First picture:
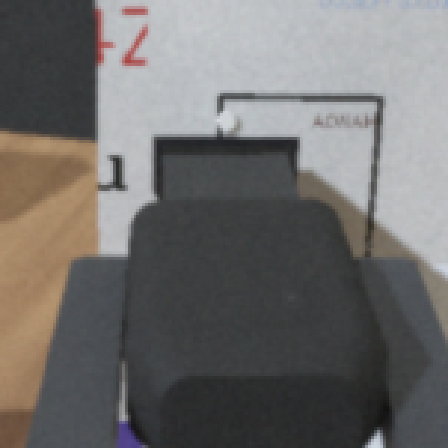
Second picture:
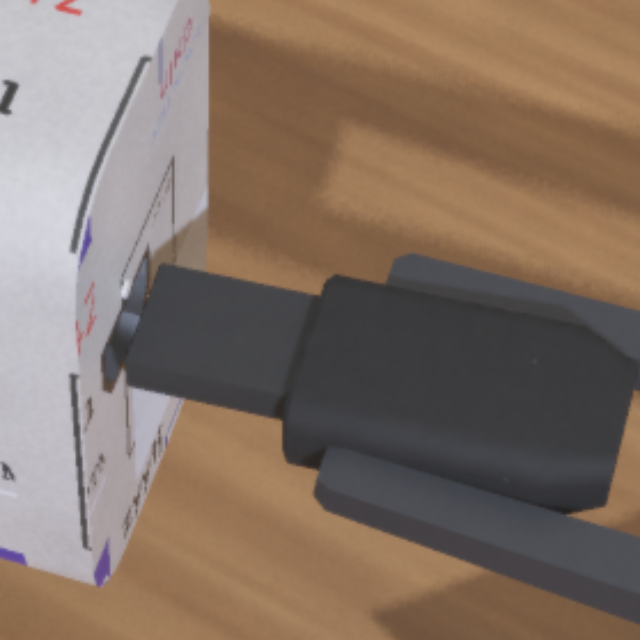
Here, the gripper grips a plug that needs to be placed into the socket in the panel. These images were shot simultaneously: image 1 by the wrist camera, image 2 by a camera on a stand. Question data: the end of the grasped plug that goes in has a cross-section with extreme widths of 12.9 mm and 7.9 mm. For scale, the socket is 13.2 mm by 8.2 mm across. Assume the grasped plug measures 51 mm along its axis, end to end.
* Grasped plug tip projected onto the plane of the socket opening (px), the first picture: (224,183)
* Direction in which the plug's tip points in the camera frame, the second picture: [-0.96, -0.22, 0.20]
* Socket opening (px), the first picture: (224,182)
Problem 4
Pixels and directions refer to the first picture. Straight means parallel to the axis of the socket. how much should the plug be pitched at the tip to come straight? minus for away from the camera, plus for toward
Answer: +2°
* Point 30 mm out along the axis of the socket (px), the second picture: (401,400)
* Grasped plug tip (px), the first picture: (224,190)
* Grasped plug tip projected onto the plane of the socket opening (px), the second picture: (126,327)
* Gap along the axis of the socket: 2 mm
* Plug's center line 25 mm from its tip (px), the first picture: (239,284)
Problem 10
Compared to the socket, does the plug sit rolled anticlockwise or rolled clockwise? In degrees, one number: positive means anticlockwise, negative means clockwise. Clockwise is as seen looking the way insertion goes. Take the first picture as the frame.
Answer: 1
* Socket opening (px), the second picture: (126,327)
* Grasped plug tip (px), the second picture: (144,332)
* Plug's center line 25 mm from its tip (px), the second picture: (375,382)
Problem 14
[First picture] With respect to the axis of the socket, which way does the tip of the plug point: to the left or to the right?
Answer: Left
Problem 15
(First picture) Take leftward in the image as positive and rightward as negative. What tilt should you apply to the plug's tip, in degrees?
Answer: -2°
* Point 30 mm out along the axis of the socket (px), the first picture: (231,309)
